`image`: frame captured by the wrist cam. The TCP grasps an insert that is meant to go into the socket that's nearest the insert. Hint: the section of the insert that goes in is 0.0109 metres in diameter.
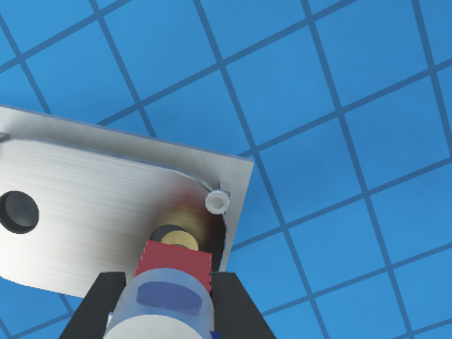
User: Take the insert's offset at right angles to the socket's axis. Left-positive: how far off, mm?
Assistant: -2.4 mm
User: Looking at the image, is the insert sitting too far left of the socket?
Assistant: No
